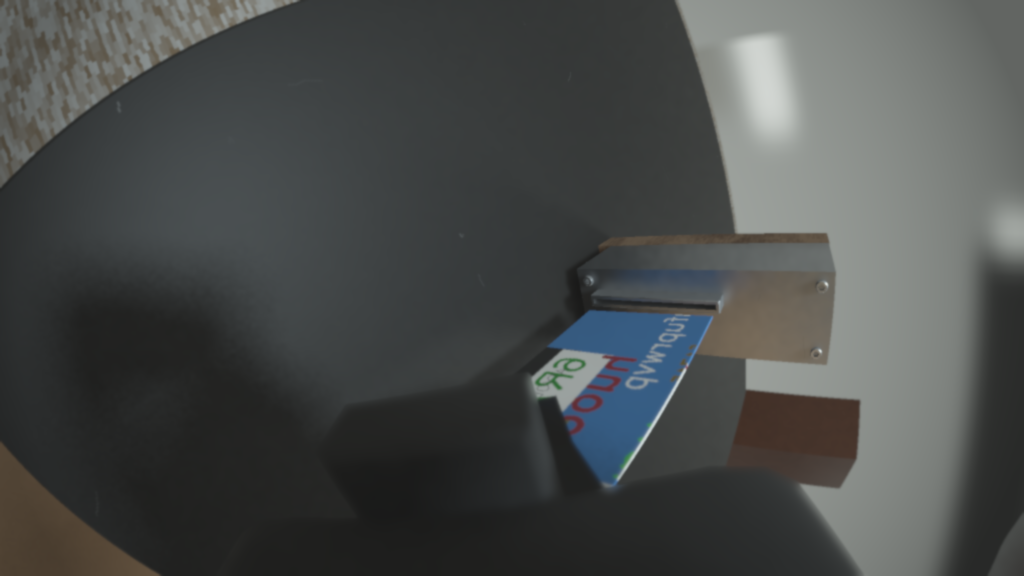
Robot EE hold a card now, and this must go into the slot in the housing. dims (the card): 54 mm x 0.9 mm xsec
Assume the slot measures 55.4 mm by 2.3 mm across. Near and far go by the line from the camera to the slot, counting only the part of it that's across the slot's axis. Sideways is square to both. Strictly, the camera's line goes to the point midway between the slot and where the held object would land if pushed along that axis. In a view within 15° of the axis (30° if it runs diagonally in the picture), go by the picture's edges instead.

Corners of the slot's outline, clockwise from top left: (593, 298), (715, 304), (716, 310), (594, 303)

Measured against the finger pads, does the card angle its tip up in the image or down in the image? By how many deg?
0°
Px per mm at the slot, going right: 2.4
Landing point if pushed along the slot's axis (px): (653, 306)
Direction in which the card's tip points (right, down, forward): [0.62, -0.37, 0.69]
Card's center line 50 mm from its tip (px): (585, 384)
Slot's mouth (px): (651, 304)

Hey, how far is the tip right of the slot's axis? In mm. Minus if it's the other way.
1.3
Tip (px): (647, 314)
